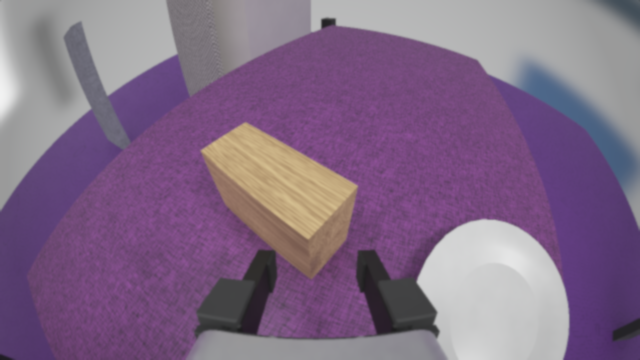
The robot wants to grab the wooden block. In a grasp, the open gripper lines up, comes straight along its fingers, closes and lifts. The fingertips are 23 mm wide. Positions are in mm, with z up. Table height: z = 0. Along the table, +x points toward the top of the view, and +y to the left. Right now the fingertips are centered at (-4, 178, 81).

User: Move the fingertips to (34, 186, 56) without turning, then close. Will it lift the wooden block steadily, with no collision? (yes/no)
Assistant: no
